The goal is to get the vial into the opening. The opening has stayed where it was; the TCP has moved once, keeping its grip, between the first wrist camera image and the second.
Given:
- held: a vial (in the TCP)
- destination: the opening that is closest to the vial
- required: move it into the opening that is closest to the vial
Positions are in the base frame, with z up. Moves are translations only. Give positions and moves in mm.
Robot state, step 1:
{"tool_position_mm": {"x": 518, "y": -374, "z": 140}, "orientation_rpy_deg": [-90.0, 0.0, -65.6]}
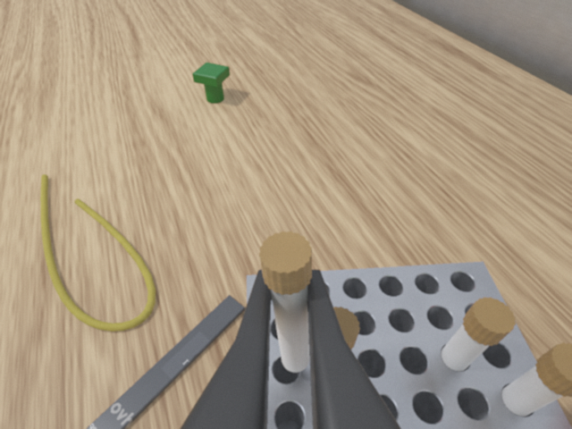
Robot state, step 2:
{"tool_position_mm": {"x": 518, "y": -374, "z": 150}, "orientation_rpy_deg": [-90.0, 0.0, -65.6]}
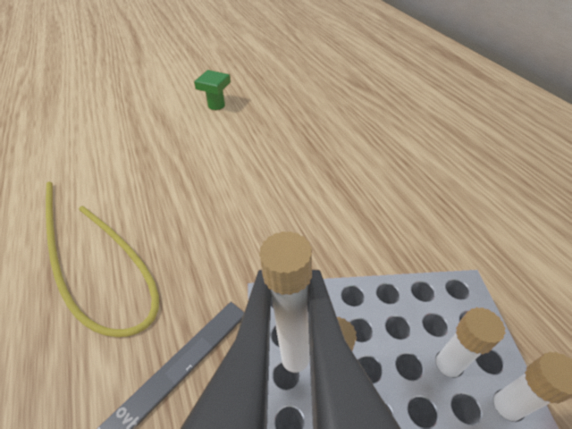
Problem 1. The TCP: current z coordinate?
150 mm

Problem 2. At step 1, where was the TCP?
{"x": 518, "y": -374, "z": 140}
